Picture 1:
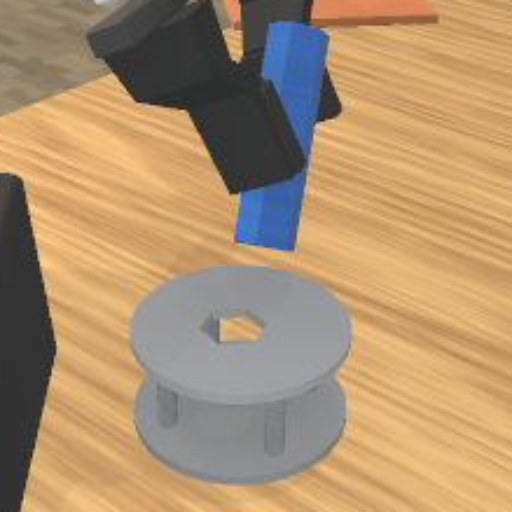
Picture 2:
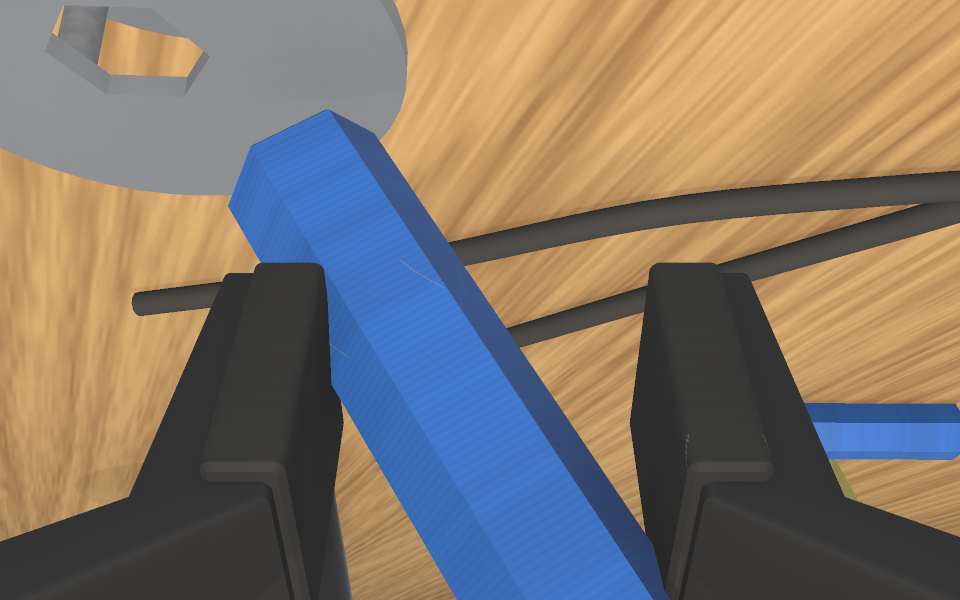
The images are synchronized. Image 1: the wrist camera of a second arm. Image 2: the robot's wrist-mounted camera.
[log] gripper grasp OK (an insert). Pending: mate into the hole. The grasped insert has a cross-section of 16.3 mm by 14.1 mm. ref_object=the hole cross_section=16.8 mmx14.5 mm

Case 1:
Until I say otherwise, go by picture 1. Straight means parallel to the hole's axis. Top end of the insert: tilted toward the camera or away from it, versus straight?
Away
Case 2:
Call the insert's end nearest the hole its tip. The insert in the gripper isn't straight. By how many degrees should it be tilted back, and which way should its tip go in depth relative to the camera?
30°, tip away from the camera
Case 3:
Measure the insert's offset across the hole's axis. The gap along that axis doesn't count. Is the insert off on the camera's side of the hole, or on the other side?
the other side
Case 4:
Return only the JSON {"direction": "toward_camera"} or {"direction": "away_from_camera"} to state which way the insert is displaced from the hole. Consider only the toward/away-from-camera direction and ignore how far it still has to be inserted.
{"direction": "away_from_camera"}
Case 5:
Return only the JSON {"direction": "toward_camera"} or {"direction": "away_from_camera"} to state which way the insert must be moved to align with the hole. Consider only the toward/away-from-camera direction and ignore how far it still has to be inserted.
{"direction": "toward_camera"}
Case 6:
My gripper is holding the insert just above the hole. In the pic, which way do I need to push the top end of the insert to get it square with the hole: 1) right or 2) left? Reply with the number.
2
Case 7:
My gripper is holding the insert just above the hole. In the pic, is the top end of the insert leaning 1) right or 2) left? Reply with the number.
1
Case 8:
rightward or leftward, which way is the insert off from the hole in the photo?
rightward
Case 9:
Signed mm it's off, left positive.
-7.5 mm
